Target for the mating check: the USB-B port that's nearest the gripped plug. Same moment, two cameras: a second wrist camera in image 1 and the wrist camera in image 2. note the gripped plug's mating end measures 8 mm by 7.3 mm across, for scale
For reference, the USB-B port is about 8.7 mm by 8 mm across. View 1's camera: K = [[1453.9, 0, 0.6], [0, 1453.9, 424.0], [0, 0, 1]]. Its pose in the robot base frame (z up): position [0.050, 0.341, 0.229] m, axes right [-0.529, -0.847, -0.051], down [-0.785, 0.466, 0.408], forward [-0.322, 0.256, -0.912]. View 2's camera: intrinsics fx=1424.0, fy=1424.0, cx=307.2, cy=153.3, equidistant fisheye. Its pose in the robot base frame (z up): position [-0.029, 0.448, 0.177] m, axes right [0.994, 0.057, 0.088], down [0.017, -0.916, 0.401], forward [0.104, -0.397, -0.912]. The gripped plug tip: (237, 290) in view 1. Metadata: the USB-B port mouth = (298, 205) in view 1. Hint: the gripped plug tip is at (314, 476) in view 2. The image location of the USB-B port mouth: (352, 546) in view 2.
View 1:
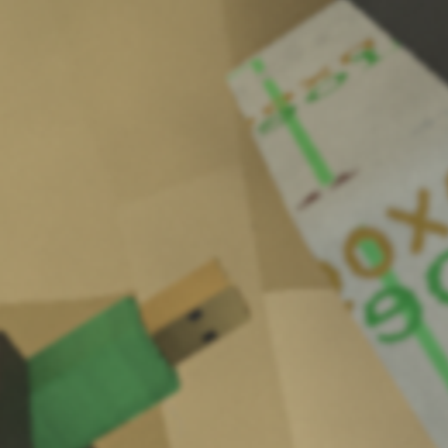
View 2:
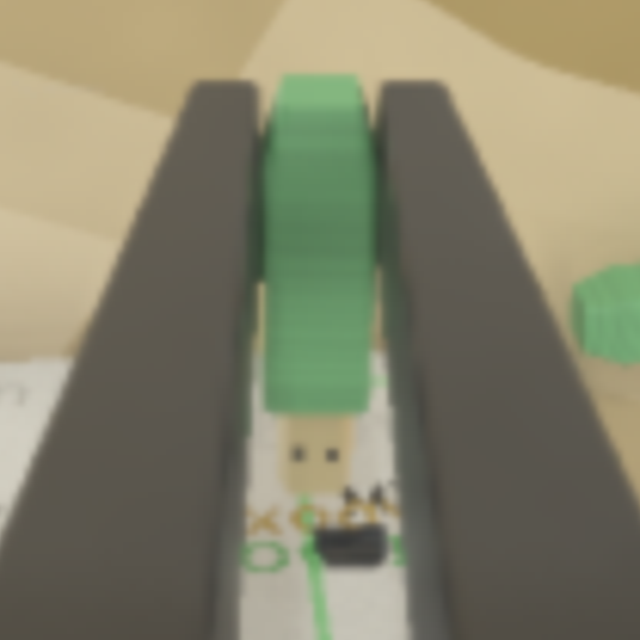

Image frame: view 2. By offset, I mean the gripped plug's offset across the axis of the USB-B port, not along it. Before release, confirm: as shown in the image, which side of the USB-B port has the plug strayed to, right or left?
Left

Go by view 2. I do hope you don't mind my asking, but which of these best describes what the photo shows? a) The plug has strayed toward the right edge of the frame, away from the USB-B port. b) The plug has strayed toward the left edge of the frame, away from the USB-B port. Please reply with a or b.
b

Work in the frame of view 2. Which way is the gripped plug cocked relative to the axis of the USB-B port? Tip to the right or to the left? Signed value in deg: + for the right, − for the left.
-1

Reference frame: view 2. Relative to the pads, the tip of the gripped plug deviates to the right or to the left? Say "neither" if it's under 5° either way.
neither

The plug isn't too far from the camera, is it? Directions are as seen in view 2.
No, it isn't.

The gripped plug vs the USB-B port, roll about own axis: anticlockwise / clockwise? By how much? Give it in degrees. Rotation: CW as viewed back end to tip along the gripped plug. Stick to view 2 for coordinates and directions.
Hard to tell from this view: somewhere between 21° clockwise and 10° anticlockwise. A closer look or another angle would help.
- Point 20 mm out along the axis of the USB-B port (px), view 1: (162, 291)
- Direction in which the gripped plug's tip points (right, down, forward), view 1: [0.82, -0.51, -0.26]
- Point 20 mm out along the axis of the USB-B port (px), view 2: (355, 403)
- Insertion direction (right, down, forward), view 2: [0.00, 0.92, 0.40]
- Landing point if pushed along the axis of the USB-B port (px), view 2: (314, 559)
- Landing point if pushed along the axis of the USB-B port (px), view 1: (319, 239)
